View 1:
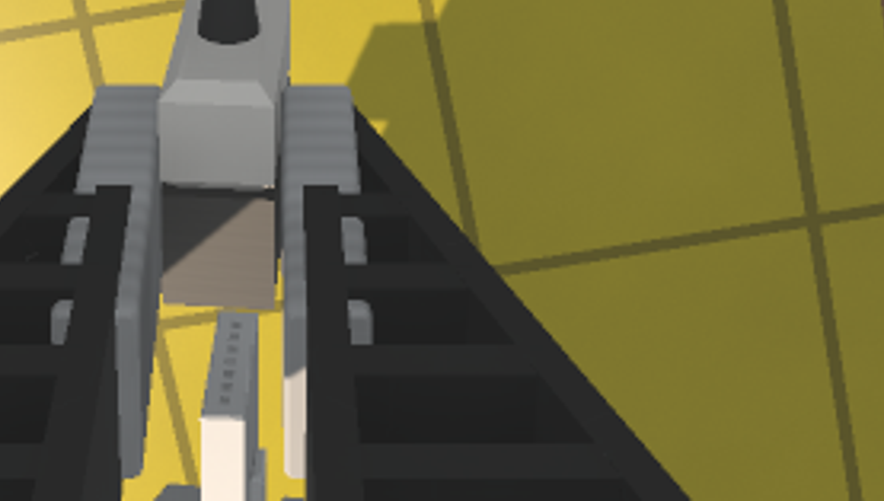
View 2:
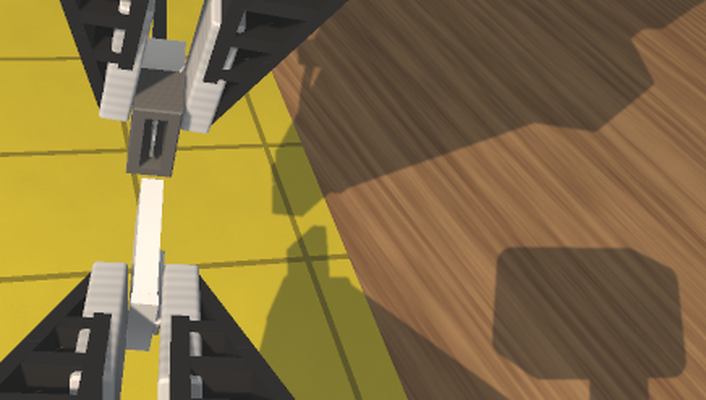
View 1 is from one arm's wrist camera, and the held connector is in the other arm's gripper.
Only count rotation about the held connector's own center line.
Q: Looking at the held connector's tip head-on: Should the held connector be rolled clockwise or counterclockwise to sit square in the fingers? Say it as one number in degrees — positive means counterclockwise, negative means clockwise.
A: -5.2
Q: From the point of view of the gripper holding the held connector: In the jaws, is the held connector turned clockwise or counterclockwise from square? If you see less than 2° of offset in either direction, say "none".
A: Clockwise
